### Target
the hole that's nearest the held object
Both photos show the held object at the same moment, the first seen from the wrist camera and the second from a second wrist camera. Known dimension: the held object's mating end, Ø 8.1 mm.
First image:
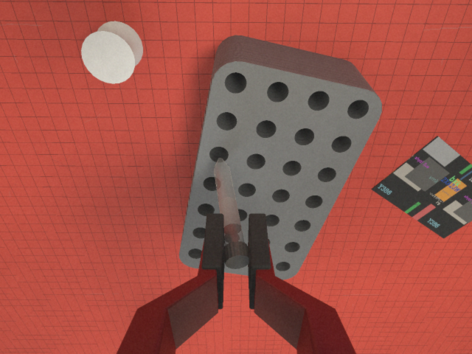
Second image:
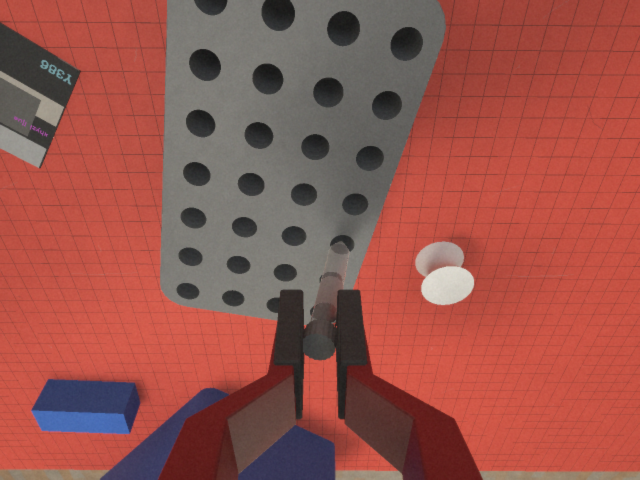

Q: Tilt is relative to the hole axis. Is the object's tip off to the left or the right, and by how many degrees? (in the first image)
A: The left, 9°
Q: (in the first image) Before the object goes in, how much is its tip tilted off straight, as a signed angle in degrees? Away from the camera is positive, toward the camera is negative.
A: -7°
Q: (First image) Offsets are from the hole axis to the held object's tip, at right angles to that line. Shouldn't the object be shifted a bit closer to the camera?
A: Yes
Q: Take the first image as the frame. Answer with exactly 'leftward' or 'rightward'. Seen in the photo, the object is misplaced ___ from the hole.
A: rightward
